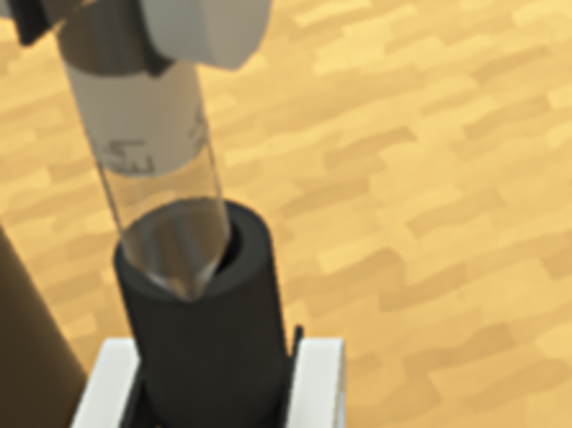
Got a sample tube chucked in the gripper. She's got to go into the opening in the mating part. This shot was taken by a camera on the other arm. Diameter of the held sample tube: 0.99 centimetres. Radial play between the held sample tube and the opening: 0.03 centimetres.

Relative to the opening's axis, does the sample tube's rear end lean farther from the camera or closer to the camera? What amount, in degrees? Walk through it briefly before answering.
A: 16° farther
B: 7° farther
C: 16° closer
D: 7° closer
If it were straight, the sample tube would be seen about 45° from end-on
It's seen about 38° from end-on
Its rear end leans 45 - 38 = 7° closer to the camera, so its tip points farther from the camera
Answer: D

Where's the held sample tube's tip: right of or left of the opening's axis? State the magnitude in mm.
Left, 1.1 mm

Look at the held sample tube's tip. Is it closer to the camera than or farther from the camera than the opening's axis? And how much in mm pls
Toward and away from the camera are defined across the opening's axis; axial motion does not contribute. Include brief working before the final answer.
Tip at (190, 291), opening at (192, 246)
Gap along the axis ≈ 0.3 mm
Pushed straight in, it lands at (191, 293)
Its miss has a component of 45.9 px closer to the camera
Scale that way ≈ 6.77 px/mm
Offset = 45.9 / 6.77 = 6.8 mm
Answer: Closer, 6.8 mm

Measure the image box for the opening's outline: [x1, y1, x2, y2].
[141, 212, 243, 282]

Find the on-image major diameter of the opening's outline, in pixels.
104 px

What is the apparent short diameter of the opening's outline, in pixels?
68 px

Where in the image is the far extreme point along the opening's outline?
(185, 213)

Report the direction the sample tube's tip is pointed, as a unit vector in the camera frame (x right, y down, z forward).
[-0.03, 0.65, 0.76]
